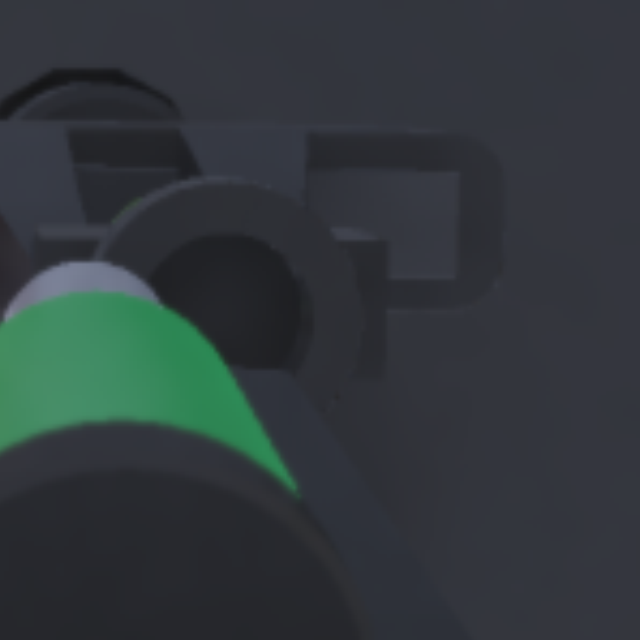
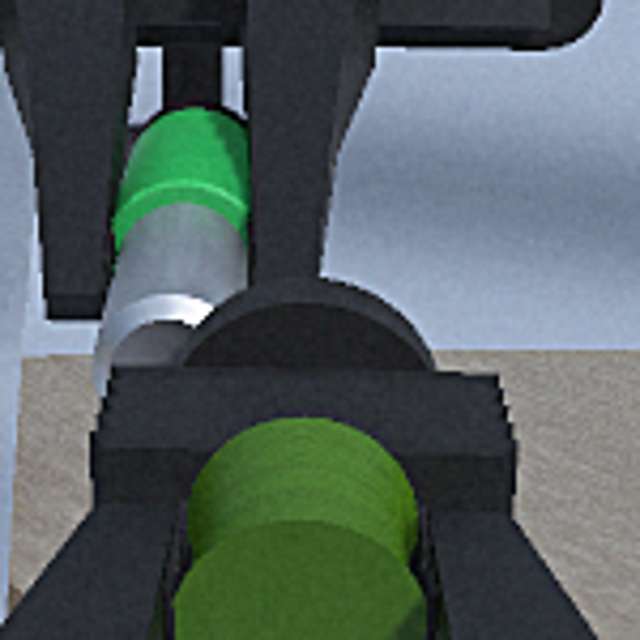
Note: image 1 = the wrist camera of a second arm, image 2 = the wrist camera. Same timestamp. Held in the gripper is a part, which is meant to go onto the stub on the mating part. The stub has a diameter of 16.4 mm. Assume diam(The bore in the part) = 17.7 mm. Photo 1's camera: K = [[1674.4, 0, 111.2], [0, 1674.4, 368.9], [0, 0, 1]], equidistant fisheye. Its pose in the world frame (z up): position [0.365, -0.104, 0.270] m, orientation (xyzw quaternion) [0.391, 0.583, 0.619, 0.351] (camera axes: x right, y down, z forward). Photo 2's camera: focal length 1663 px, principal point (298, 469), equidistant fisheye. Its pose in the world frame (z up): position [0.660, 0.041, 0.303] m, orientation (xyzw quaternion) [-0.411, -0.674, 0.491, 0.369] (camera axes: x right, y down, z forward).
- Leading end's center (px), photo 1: (225, 322)
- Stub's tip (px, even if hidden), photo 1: (85, 344)
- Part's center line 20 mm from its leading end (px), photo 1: (201, 296)
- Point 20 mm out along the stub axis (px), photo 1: (82, 314)
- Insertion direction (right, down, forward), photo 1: [0.03, 0.17, -0.98]
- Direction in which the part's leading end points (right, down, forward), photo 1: [0.07, 0.17, -0.98]
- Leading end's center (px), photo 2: (304, 407)
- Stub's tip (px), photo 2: (168, 376)
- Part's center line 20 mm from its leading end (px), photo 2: (303, 489)
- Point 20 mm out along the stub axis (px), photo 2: (159, 452)
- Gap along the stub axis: 4.8 mm
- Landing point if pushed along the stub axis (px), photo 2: (303, 390)
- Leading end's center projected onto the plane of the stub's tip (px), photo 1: (230, 329)

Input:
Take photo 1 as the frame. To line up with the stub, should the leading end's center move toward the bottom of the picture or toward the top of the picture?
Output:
Down

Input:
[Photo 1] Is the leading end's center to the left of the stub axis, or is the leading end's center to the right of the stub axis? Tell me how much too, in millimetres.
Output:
13.9 mm right

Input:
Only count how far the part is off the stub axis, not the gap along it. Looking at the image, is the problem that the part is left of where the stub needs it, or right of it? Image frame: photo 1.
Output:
It's right of it.
